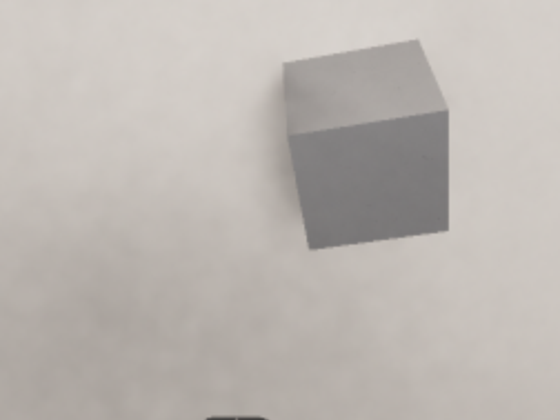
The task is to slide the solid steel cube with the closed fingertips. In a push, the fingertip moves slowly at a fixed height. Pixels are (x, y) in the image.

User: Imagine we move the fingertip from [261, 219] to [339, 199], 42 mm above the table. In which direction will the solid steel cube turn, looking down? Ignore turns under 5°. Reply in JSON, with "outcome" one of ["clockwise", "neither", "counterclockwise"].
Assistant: {"outcome": "counterclockwise"}

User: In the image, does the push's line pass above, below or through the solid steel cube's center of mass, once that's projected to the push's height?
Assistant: Below it

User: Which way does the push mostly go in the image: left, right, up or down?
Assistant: right
